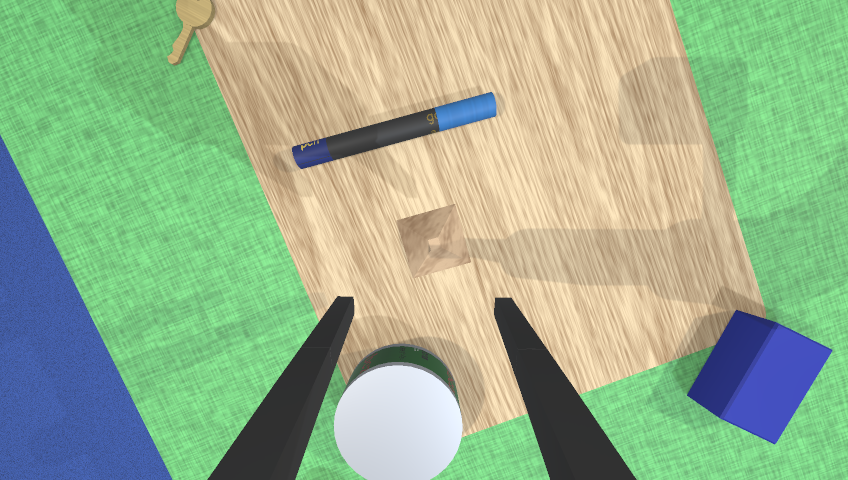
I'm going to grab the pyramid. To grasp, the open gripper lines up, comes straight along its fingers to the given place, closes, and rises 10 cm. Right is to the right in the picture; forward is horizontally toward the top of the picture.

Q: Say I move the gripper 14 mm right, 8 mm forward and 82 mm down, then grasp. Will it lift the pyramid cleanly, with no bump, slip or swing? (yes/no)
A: no
